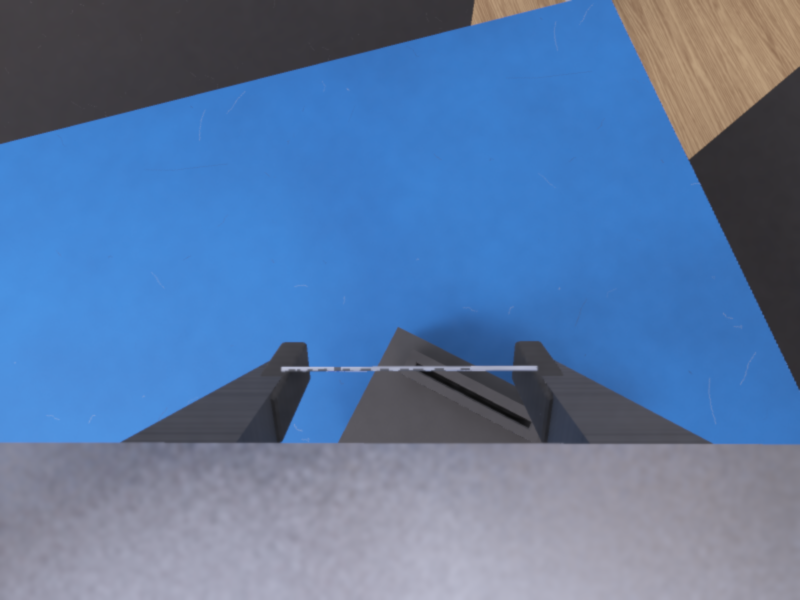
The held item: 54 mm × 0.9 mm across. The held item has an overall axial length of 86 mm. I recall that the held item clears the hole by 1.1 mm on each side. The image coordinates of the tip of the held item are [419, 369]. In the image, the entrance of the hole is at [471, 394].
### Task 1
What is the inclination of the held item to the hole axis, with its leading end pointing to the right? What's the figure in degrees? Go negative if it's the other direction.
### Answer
1.8

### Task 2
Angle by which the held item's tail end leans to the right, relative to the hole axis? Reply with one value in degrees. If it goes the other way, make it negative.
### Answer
-1.8

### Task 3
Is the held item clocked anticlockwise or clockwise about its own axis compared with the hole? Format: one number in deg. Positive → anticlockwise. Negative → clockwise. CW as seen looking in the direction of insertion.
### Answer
27.3

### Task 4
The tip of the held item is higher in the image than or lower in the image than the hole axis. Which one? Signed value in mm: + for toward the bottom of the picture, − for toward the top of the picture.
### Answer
-10.5

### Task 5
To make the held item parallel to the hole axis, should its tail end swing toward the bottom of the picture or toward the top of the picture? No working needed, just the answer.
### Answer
Up

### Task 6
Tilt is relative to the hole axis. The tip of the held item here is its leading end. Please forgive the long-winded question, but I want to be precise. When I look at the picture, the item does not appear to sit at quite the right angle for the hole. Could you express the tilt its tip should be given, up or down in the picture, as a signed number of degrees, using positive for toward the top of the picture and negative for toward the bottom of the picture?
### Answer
-2.3°

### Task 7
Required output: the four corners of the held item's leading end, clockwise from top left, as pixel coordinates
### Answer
[359, 369], [479, 368], [479, 370], [359, 371]

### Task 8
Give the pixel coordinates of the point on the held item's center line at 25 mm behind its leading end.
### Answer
[416, 369]

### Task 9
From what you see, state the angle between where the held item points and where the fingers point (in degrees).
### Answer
30.6

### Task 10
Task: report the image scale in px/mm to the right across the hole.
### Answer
2.3

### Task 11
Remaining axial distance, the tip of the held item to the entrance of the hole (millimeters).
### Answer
Unclear from nearly end-on: probably 0 to 15 mm. A side view would help.

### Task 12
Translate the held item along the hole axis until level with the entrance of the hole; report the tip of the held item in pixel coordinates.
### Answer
[419, 370]
